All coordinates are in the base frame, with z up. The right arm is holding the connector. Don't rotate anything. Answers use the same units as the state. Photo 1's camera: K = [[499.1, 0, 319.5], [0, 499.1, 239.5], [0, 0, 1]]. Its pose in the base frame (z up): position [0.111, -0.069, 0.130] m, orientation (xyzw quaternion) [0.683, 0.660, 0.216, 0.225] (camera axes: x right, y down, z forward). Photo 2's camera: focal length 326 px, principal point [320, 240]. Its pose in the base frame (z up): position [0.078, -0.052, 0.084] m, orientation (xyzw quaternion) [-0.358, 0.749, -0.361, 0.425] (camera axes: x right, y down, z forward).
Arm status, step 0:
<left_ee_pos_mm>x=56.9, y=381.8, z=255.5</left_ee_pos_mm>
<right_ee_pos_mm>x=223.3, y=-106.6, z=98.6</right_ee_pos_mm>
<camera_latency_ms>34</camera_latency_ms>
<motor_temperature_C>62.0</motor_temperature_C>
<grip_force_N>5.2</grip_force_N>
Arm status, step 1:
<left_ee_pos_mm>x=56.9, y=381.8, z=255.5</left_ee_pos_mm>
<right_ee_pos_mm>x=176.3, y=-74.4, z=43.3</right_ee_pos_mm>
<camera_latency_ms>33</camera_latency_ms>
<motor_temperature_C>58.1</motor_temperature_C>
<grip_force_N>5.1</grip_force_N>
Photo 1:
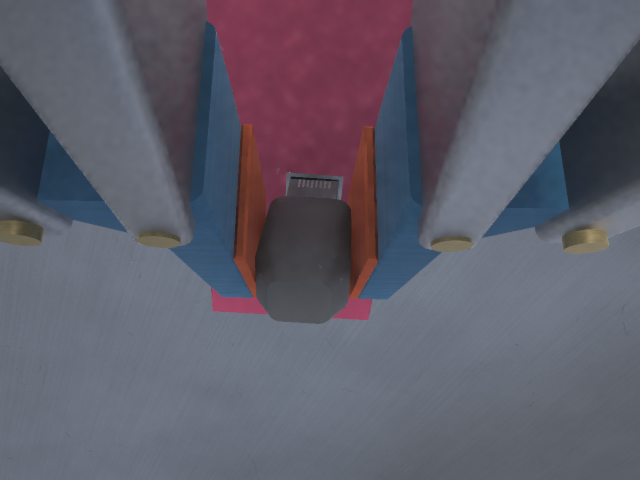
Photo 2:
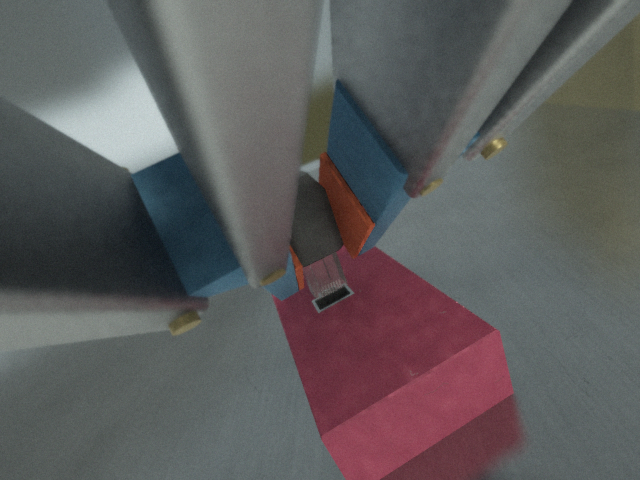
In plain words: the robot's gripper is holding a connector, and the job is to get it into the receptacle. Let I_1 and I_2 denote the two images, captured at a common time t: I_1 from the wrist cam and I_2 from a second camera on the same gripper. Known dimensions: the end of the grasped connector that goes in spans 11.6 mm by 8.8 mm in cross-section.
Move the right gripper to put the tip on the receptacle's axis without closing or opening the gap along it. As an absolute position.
x=178.8, y=-74.7, z=43.3
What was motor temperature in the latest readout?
58.1 C
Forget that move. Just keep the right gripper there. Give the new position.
x=176.3, y=-74.4, z=43.3
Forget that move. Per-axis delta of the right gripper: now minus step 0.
x=-47.0, y=32.2, z=-55.3
